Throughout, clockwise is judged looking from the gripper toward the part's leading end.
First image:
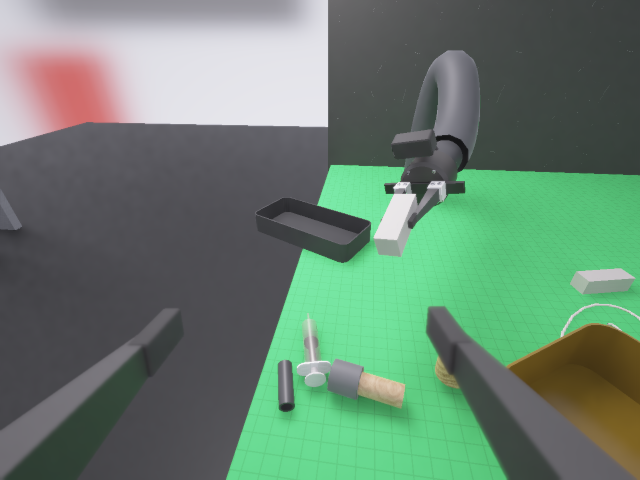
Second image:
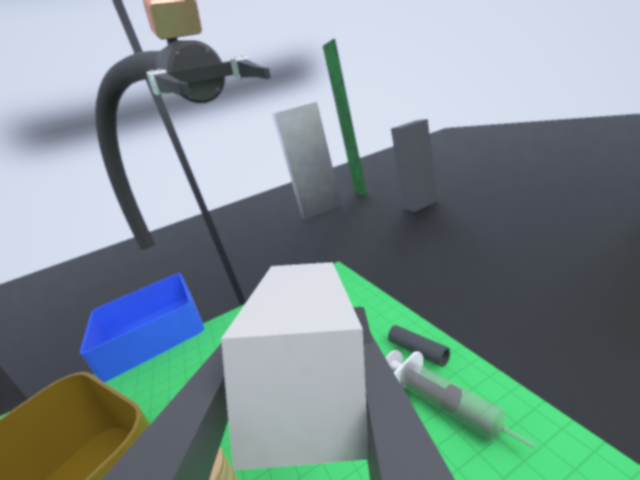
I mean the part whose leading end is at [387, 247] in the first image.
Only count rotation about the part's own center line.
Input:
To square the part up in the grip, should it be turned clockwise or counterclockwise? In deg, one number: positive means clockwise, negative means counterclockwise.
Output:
2
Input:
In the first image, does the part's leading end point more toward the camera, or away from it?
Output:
Toward
